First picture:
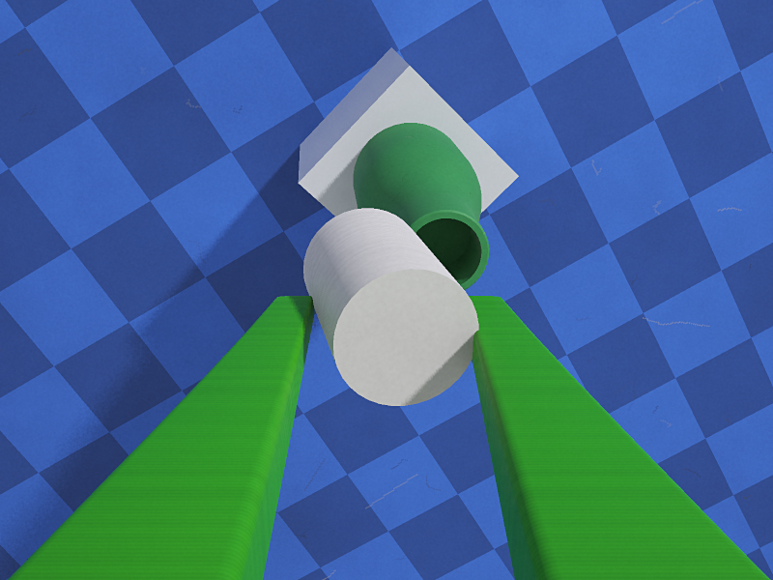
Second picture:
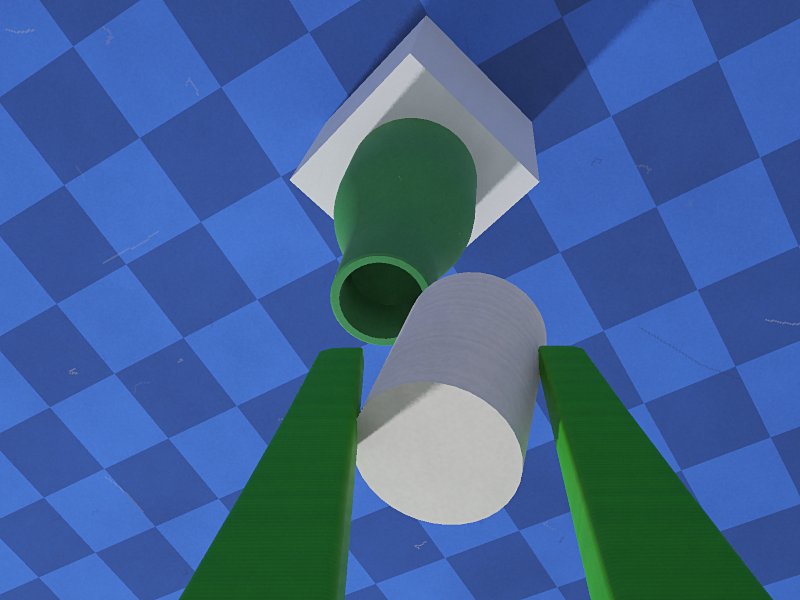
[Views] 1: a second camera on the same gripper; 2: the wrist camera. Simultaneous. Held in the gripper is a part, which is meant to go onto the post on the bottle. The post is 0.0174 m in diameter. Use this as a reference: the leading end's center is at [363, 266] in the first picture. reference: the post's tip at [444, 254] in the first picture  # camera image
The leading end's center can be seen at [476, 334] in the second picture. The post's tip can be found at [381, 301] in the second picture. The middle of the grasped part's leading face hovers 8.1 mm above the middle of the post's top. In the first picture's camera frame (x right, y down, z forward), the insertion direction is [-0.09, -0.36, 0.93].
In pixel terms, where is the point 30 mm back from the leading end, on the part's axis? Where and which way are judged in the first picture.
[405, 335]

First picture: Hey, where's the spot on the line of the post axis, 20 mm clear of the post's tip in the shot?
[462, 293]

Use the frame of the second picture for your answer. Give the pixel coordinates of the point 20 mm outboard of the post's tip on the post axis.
[365, 365]

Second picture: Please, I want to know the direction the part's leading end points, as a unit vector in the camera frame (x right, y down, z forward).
[0.24, -0.44, 0.86]

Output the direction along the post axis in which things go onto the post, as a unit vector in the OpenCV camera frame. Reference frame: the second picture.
[0.10, -0.46, 0.88]

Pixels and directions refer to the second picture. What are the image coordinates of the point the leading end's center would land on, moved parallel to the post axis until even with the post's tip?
[477, 309]

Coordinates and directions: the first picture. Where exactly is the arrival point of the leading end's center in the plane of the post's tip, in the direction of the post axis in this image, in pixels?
[360, 251]

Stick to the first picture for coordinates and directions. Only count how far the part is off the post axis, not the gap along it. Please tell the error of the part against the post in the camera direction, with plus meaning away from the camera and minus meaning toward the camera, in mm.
-5.7 mm

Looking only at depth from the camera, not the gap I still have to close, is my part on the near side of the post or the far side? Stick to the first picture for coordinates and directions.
It's on the near side.

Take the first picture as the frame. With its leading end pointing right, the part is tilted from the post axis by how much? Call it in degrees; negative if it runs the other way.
-8

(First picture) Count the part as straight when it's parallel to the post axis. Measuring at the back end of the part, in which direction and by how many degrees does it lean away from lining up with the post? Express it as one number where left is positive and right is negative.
-8°

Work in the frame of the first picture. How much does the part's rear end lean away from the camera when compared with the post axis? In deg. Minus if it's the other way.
3
